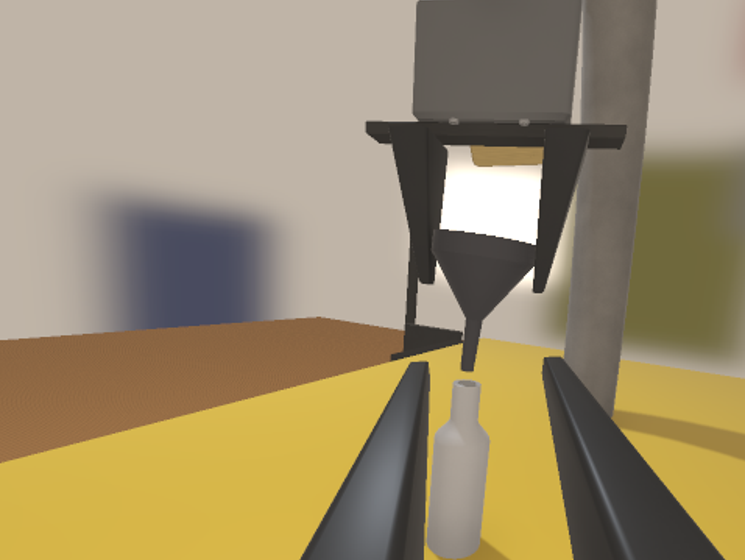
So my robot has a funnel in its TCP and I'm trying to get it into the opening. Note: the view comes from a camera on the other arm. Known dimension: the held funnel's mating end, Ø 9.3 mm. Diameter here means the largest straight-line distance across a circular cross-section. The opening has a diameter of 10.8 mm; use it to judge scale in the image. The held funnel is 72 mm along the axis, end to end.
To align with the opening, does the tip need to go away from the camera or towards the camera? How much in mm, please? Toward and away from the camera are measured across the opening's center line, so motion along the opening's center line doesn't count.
Can't tell exactly from this view: somewhere between 9 mm towards and 5 mm away. A closer look or another angle would help.

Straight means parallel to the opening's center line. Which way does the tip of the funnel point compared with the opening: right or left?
Left

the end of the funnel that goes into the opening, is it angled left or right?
left

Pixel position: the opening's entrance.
(467, 383)

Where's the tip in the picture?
(466, 370)

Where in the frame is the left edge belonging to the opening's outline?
(457, 382)

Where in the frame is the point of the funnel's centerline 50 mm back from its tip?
(479, 280)

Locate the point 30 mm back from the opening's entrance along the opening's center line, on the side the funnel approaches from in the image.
(471, 330)

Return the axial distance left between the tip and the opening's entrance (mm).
8 mm

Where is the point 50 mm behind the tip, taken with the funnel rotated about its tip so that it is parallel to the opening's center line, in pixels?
(474, 279)

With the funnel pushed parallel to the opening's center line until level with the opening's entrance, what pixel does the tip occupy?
(465, 383)
